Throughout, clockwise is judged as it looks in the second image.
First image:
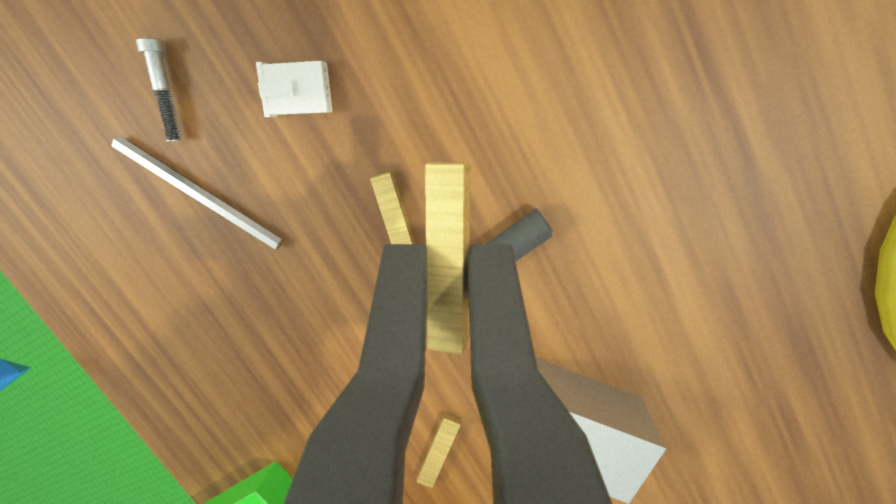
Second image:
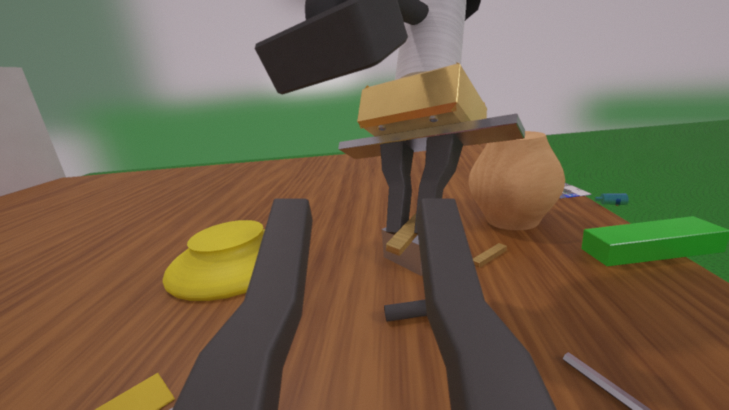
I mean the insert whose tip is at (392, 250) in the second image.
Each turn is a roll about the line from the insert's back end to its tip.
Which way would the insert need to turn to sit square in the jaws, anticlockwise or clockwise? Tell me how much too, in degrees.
Anticlockwise, 19 degrees
